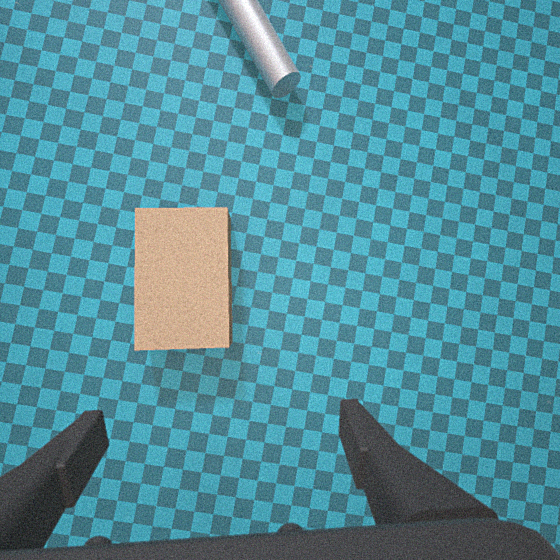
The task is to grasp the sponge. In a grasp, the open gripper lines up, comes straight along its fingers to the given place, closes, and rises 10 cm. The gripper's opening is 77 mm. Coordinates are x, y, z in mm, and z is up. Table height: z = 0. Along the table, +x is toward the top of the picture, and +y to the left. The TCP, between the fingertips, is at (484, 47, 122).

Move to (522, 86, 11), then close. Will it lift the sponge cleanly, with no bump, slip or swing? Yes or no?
Yes
